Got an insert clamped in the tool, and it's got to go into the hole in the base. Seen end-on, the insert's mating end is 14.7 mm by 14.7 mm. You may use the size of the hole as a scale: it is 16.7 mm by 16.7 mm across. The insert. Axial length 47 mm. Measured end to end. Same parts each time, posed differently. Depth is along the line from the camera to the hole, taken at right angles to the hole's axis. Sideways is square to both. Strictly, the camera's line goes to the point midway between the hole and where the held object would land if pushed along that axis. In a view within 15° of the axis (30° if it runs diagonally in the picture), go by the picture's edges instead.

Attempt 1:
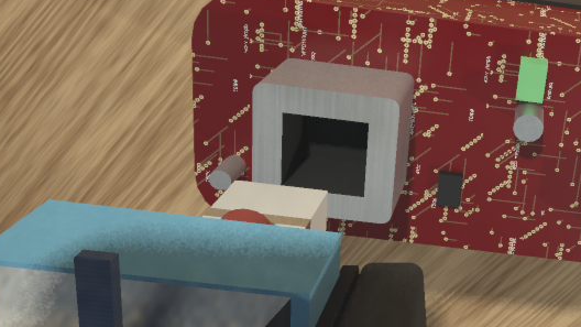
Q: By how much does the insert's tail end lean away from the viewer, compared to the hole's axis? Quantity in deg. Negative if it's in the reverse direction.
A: 0

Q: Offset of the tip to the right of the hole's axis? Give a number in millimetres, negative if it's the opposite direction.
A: 1

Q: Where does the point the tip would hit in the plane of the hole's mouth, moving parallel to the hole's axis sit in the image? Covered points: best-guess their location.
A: (328, 155)

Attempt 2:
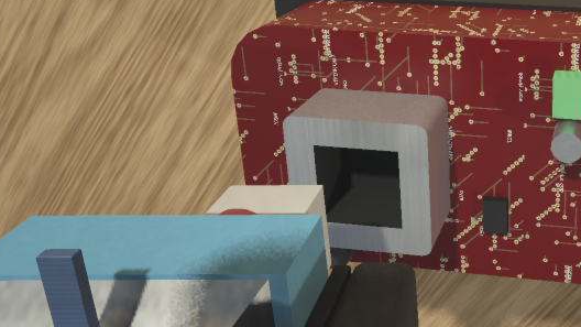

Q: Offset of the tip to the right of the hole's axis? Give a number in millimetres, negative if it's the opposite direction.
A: -6

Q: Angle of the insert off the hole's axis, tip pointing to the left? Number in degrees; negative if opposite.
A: 6

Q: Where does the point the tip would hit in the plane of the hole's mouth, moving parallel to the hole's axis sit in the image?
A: (332, 168)

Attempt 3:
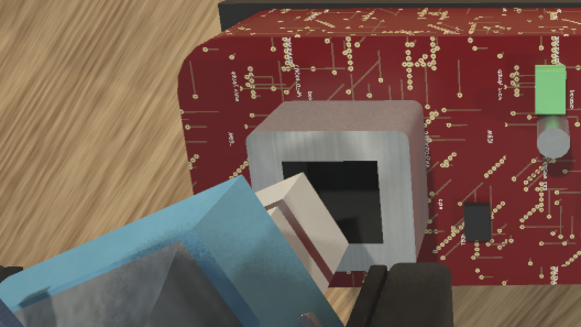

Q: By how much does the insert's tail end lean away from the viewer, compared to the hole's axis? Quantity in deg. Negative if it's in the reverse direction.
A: 2

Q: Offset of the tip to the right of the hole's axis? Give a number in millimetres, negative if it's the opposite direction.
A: -5

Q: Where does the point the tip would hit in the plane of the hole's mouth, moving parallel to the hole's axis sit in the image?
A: (308, 193)

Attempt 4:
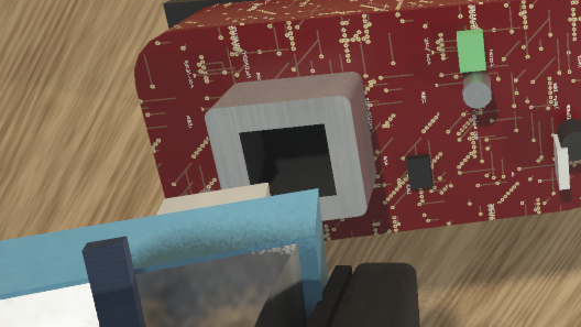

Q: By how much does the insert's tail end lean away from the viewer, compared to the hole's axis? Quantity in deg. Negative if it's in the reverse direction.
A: -7

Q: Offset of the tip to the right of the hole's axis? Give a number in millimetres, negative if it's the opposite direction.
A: -4

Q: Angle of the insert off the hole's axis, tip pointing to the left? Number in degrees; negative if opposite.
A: 9

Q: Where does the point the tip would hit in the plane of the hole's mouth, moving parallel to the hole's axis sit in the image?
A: (276, 148)

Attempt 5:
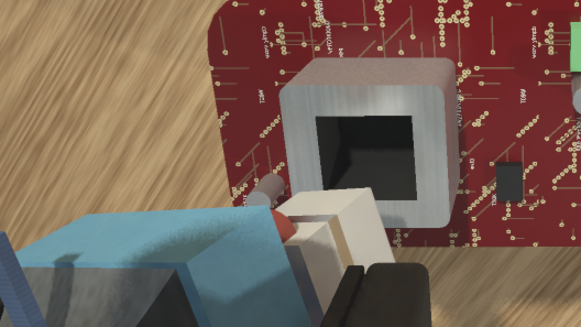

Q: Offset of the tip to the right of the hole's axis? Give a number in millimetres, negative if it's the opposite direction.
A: 3

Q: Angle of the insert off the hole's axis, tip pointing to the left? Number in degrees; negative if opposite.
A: -19

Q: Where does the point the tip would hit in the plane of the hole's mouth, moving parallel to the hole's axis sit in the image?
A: (369, 190)

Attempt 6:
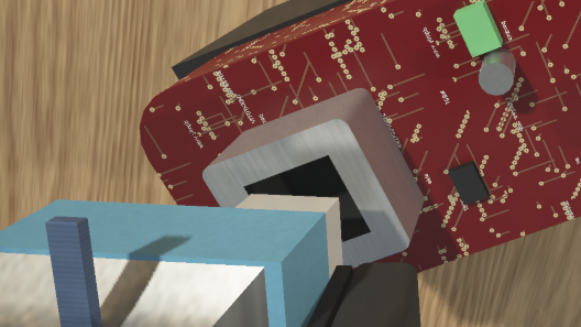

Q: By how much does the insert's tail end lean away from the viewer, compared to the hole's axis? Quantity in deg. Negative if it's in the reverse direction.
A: -2

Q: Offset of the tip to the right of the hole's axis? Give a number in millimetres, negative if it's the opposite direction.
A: 1

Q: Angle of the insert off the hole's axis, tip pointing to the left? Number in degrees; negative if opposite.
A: -7

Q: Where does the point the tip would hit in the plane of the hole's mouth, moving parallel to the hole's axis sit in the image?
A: (318, 205)

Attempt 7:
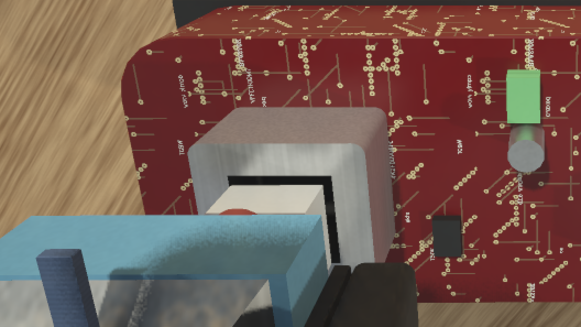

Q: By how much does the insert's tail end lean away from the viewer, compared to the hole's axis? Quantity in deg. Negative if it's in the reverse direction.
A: 0

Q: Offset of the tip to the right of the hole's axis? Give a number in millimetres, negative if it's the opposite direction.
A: 0

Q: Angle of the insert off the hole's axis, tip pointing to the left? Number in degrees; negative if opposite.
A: 0

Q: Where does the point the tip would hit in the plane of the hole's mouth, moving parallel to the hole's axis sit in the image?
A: (285, 220)

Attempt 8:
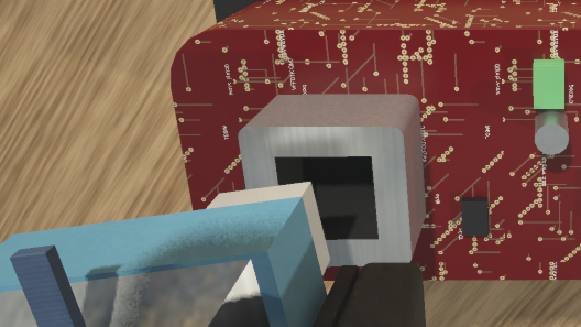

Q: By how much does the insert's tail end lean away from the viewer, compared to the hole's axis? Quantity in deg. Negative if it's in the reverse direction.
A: -2

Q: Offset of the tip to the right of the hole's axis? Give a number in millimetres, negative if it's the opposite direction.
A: -5

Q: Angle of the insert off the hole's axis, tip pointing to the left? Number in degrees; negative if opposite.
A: 1

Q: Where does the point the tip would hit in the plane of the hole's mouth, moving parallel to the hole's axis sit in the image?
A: (296, 197)
